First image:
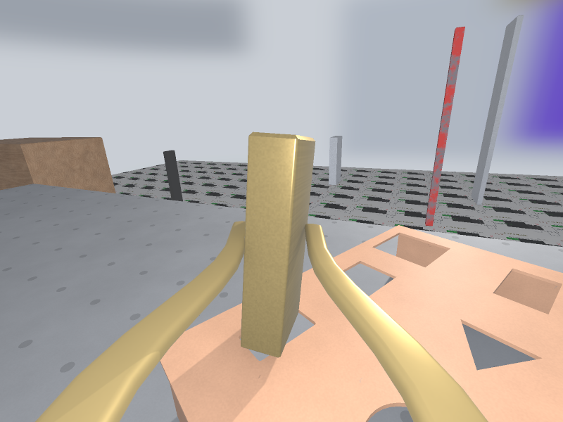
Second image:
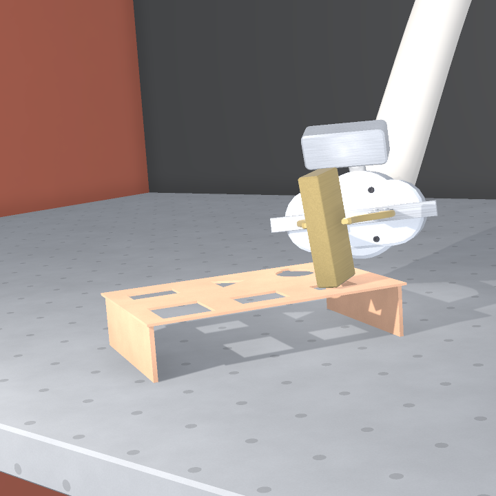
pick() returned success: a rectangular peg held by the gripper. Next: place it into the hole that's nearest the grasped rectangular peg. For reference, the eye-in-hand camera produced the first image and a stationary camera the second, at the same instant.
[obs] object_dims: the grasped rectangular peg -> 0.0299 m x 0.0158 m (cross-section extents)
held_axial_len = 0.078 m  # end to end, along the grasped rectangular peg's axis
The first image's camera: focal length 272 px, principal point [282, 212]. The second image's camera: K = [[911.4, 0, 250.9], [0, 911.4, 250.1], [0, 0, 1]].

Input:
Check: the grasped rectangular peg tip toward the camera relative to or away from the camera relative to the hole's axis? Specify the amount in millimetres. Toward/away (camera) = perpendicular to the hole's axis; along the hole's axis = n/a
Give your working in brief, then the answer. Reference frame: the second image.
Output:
The second image: tip at [336, 281], hole at [333, 285]
The first image: tip at [272, 329], hole at [278, 329]
Let g be the gap along the axis, d the offset away from the second image's camera, and s the offset to the right in the second image
s ≈ 2.7 mm
In the second image it looks 2.5 mm out along the axis: 0.98 g + 0.21 d = 2.5
In the first image it looks 0.4 mm out along the axis: 0.73 g - 0.68 d - 0.1 s = 0.4
Solving: g = 2.2 mm, d = 1.4 mm
Final answer: 1.4 mm away
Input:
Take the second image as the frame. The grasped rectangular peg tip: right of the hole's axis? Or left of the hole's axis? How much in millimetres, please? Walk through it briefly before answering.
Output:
Tip at [336, 281], hole at [333, 285]
Gap along the axis ≈ 2.2 mm
Pushed straight in, it lands at [337, 284]
Its miss has a component of 3.9 px right
Scale that way ≈ 1.44 px/mm
Offset = 3.9 / 1.44 = 2.7 mm
Final answer: 2.7 mm right
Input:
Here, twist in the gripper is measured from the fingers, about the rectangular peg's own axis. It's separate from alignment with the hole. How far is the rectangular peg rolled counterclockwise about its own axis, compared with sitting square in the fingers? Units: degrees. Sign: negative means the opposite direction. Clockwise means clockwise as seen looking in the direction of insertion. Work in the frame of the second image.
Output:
-17
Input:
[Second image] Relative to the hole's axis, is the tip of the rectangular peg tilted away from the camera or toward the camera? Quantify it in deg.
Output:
4° away
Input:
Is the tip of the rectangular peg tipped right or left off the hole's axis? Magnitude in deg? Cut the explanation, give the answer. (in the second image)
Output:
7° right
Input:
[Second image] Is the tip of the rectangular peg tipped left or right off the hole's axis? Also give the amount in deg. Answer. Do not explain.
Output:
7° right
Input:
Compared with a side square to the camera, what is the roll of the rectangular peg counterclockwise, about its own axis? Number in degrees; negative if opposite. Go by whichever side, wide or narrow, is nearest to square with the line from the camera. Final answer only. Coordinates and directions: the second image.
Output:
-29
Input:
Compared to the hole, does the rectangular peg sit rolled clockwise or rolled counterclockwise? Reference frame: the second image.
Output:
Counterclockwise
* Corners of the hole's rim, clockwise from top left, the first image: [237, 336], [292, 305], [316, 323], [259, 361]
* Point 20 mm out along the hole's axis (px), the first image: [276, 290]
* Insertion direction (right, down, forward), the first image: [0.03, 0.94, 0.34]
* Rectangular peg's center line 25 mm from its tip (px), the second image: [330, 247]
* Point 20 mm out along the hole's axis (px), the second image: [331, 257]
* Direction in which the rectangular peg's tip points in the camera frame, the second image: [0.19, 0.96, 0.21]
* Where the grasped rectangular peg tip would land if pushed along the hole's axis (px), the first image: [272, 333]
